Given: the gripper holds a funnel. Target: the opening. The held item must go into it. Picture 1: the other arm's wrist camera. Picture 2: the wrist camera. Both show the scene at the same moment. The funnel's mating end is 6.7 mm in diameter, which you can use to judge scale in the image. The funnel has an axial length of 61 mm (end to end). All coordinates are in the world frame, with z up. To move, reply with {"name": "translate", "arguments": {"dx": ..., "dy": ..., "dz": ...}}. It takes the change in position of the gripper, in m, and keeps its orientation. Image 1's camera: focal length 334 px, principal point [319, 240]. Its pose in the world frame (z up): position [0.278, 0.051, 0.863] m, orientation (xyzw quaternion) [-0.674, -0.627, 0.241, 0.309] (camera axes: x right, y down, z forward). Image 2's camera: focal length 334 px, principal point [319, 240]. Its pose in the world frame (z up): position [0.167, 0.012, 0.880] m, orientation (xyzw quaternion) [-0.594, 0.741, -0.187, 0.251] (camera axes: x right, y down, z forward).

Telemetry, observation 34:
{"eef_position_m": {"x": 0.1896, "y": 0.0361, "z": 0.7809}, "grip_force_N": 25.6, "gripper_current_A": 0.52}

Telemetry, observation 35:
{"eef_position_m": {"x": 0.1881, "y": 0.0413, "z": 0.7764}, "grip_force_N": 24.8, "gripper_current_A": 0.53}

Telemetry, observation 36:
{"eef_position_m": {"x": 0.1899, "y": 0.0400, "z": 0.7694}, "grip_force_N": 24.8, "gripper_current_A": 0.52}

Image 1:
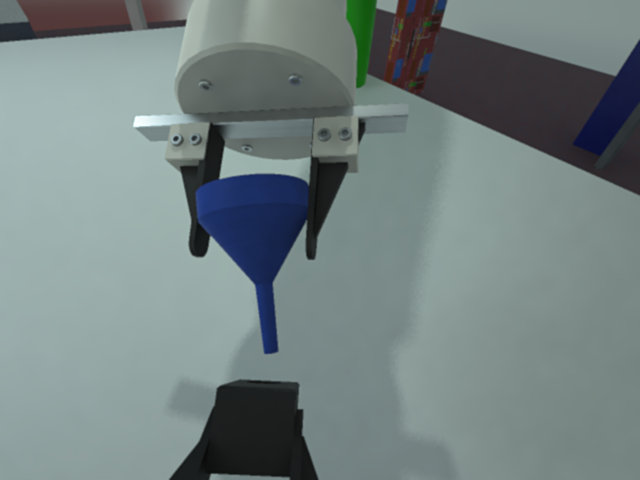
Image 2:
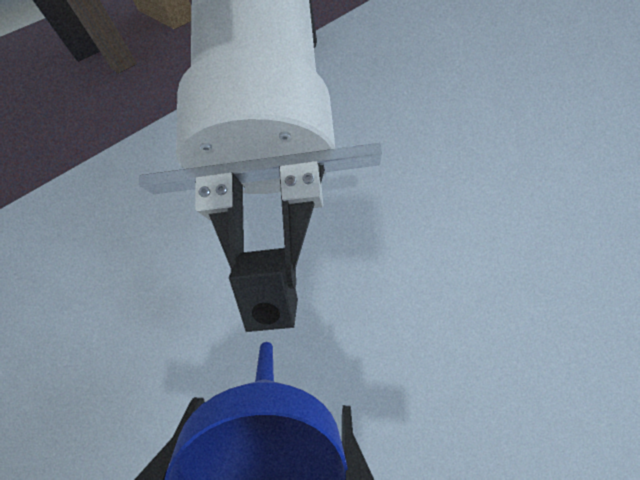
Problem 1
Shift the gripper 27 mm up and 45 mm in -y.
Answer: {"name": "translate", "arguments": {"dx": 0.0000, "dy": -0.0450, "dz": 0.0270}}

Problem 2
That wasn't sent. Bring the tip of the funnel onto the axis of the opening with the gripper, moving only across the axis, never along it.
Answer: {"name": "translate", "arguments": {"dx": 0.0042, "dy": -0.0010, "dz": 0.0086}}
